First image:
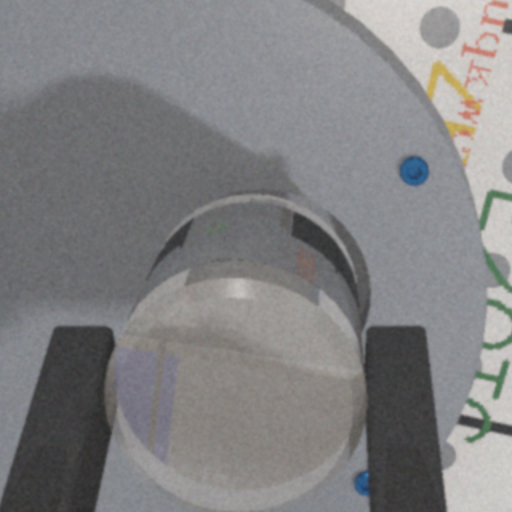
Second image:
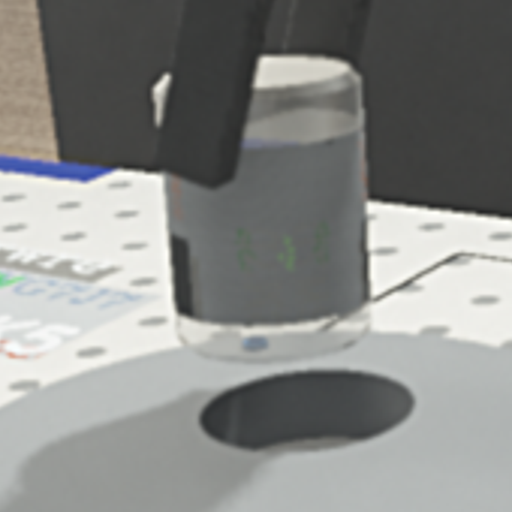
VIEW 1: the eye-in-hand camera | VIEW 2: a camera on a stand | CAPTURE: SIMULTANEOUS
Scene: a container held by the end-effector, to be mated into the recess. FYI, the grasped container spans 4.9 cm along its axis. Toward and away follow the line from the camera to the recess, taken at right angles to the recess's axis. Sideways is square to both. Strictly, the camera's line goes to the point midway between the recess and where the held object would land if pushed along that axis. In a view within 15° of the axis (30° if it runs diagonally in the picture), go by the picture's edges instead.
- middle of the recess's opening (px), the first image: (265, 292)
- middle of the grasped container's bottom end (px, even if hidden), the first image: (255, 291)
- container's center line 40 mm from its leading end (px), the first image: (239, 383)
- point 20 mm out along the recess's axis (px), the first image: (252, 330)
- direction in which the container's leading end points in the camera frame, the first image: [0.00, -0.40, 0.92]
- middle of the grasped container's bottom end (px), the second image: (275, 337)
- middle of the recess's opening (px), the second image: (307, 409)
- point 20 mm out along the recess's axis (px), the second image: (297, 307)
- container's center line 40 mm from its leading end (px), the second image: (260, 121)
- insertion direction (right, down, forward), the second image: [0.07, 0.92, 0.38]
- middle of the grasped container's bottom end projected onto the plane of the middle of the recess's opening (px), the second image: (282, 406)
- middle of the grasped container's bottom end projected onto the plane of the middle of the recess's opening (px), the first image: (264, 267)
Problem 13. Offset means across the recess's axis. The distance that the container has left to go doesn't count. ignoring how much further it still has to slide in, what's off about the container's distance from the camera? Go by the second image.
it's too far
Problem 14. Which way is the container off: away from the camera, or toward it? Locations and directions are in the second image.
away
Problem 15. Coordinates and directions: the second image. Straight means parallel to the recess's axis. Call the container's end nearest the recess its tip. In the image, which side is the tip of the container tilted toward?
Left
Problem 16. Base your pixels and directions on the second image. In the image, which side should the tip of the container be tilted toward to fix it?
Right
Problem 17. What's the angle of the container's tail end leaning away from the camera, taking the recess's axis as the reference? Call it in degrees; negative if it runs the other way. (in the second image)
4
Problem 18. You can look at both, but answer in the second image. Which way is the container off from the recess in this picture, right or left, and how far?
Left, 5 mm
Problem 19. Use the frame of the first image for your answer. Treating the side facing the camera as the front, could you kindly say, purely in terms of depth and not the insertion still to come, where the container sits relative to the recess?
In front of it
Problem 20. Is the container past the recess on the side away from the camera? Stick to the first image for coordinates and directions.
No
